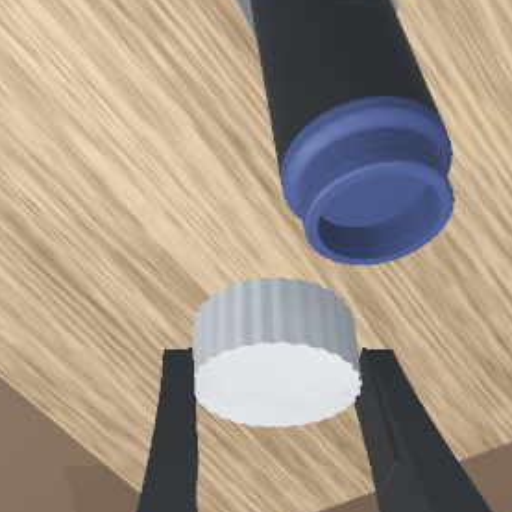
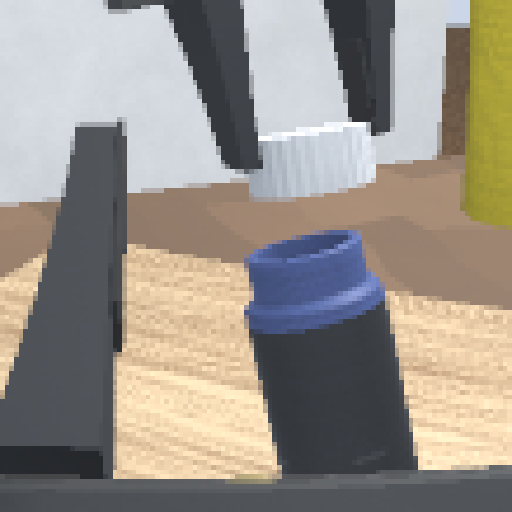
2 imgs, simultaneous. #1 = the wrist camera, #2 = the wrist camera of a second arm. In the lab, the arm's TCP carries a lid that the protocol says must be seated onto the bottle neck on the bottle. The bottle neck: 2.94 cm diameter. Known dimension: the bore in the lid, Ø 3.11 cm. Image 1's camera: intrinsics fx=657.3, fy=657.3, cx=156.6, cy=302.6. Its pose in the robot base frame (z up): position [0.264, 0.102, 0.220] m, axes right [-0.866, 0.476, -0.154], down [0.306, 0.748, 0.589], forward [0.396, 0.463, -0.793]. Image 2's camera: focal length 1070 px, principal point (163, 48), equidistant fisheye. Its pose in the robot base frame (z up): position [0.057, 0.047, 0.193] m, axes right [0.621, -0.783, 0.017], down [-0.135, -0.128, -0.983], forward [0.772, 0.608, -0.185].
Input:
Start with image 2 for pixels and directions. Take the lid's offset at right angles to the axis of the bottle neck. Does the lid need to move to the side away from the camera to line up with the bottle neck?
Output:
No

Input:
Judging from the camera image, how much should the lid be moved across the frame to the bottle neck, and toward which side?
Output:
6.2 mm toward the left

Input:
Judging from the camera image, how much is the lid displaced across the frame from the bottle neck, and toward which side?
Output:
6.2 mm toward the right

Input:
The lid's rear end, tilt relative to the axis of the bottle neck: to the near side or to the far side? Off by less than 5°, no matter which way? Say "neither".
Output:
neither

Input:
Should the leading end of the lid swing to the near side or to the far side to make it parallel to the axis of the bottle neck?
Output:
Far side
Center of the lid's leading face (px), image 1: (272, 326)
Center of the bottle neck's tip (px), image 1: (378, 219)
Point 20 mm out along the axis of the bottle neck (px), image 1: (400, 297)
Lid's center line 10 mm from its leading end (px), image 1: (273, 365)
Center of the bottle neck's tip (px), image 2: (302, 246)
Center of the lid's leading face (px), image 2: (313, 188)
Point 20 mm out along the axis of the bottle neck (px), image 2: (285, 168)
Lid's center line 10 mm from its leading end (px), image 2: (308, 152)
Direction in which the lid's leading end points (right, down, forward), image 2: [0.16, 0.99, -0.05]
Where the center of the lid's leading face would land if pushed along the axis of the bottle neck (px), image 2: (320, 220)
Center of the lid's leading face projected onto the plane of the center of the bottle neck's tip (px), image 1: (268, 295)

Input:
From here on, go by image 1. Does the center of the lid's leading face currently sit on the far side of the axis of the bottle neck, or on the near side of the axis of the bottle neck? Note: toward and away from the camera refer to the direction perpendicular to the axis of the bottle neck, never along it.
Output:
Far side

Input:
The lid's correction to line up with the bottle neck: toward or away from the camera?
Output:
Toward
